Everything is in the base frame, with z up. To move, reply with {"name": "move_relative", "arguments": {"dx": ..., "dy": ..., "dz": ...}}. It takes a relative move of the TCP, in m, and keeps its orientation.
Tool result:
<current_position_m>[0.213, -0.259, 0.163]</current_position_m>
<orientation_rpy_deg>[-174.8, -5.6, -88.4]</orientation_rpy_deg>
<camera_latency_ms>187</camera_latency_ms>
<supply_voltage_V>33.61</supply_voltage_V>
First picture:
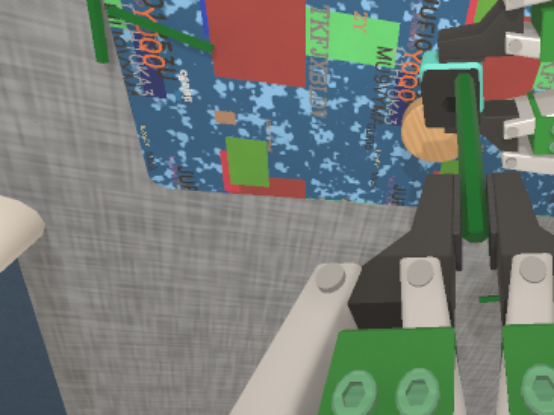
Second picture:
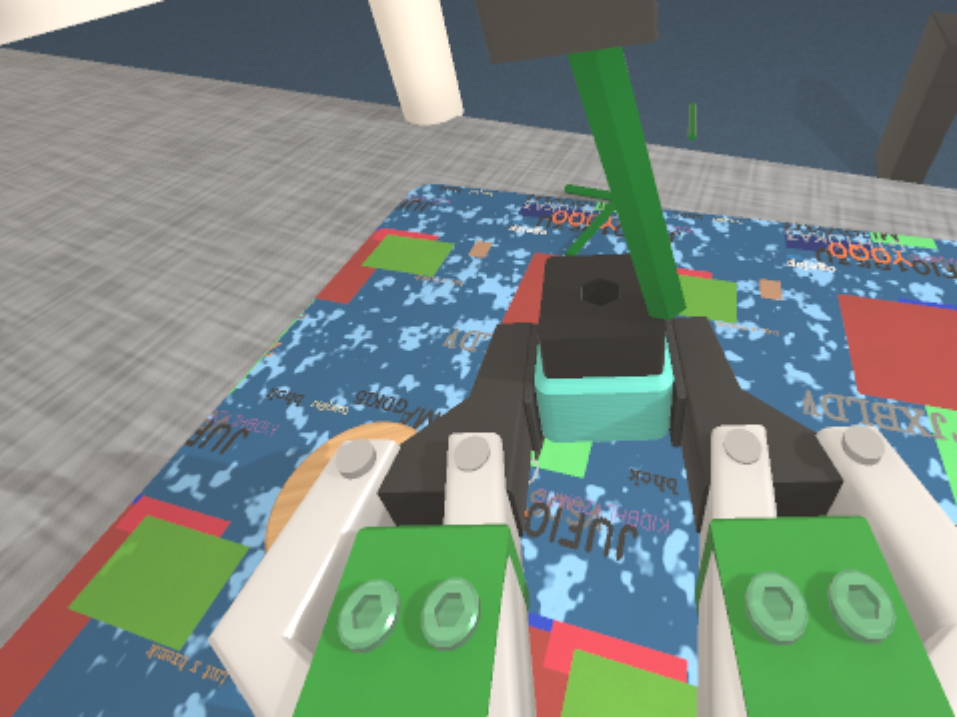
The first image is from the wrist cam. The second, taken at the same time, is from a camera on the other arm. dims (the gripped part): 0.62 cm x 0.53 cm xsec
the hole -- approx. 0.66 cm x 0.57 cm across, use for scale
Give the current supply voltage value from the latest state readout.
33.61 V

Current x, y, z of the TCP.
[0.213, -0.259, 0.163]
